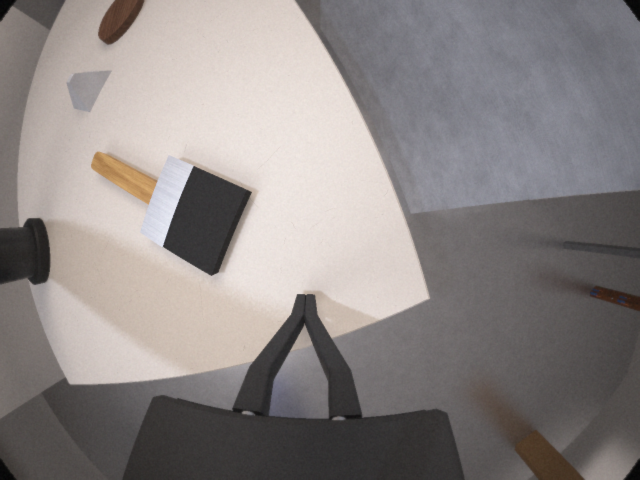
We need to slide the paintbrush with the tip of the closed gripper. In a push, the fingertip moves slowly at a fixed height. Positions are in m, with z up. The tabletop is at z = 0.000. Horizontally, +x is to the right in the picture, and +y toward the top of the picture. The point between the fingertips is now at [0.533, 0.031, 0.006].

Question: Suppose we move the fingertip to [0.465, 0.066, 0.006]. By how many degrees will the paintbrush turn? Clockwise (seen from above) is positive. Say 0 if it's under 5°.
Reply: 0

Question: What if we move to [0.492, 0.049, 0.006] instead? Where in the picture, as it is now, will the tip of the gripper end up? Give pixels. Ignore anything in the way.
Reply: [246, 274]

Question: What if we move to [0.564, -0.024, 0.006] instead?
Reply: [349, 369]

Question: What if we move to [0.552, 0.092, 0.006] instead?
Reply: [335, 208]

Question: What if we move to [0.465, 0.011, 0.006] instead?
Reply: [215, 323]

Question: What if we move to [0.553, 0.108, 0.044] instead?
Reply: [341, 171]
